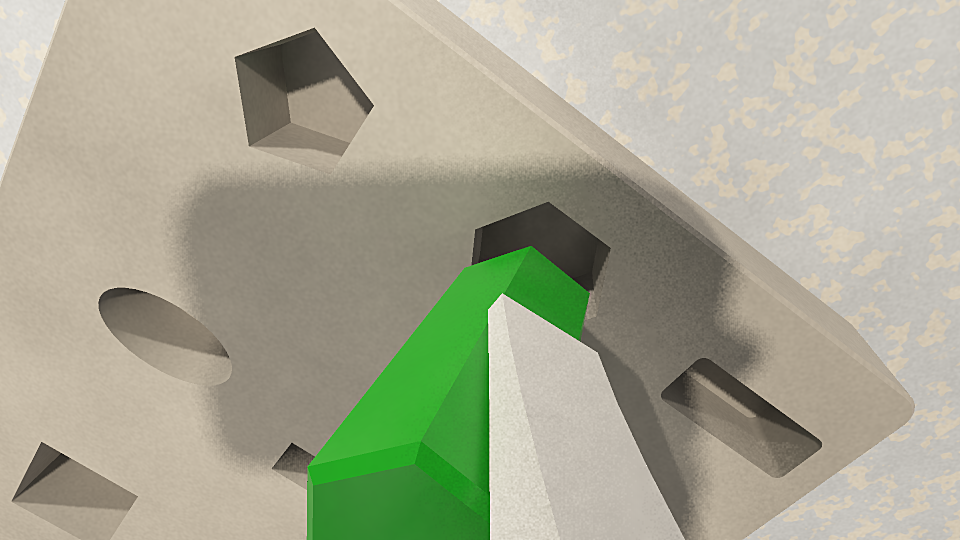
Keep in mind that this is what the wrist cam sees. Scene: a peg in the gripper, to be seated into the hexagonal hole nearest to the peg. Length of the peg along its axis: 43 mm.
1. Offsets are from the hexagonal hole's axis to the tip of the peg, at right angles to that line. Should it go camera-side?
Yes.
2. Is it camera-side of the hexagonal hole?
No.
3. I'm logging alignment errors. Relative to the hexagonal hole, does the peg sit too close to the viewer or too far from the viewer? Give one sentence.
It sits too far from the viewer.
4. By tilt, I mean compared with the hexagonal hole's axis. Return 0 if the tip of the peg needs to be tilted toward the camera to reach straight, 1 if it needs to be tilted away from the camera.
0
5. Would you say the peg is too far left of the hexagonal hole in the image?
Yes
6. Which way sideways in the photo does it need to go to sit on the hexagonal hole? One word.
right
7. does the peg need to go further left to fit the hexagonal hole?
no
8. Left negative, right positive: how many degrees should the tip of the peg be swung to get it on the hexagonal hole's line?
-8°
